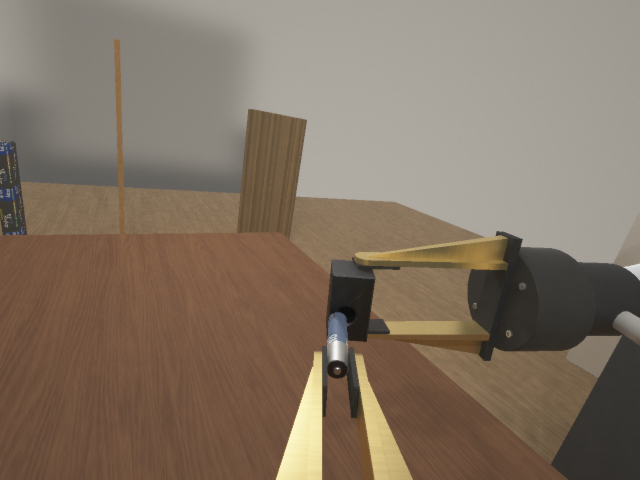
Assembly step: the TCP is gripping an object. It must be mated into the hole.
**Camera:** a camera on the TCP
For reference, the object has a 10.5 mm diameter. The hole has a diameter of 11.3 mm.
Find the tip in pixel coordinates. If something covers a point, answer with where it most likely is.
(337, 320)
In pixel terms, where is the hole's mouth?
(346, 316)
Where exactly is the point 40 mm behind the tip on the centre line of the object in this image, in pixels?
(337, 364)
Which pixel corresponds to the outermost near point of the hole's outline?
(345, 307)
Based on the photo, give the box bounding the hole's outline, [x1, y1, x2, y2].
[336, 307, 355, 324]
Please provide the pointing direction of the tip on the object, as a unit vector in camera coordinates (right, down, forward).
[0.06, -0.28, 0.96]
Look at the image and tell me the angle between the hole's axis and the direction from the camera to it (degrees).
30°
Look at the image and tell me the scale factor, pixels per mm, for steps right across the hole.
1.7
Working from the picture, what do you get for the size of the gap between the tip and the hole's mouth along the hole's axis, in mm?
3.4 mm
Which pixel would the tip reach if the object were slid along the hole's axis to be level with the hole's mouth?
(337, 317)
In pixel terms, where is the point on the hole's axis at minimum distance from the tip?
(346, 319)
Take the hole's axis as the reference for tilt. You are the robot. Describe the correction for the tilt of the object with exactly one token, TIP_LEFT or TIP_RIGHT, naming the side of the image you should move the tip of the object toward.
TIP_LEFT
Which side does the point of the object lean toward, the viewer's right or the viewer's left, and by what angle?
The viewer's right, 3°
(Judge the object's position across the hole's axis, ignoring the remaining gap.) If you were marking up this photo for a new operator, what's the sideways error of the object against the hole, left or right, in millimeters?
Left, 5.3 mm
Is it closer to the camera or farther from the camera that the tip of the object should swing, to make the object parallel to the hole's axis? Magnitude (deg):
Closer, 1°
